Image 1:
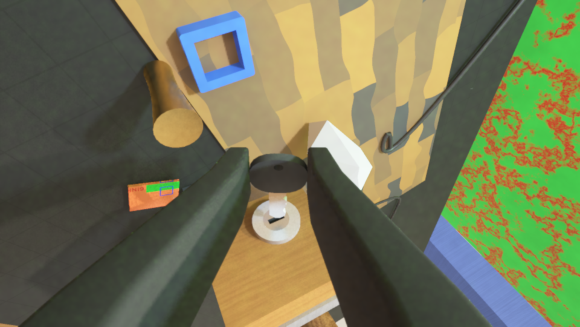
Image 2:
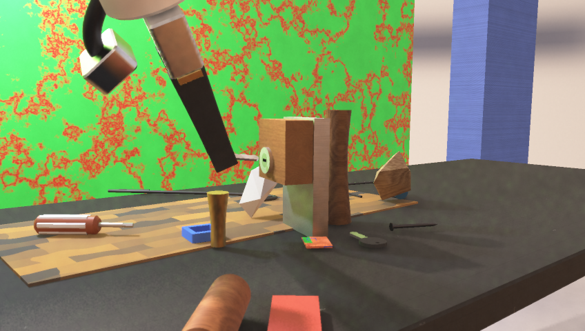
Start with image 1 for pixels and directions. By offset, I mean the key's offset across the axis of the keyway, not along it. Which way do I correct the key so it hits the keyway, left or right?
left
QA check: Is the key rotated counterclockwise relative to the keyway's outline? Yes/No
No
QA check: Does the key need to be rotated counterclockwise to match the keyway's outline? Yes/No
Yes
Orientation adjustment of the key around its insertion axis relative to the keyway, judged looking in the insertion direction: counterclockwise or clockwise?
counterclockwise
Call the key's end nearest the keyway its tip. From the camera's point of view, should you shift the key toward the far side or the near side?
The far side
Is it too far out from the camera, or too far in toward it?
Too far in toward the camera, 2.2 mm.
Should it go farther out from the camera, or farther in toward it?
Farther out from the camera, 2.2 mm.
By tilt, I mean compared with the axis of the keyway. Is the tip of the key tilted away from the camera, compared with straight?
Yes
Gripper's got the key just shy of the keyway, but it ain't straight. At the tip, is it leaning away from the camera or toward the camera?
Away
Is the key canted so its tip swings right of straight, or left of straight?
Left
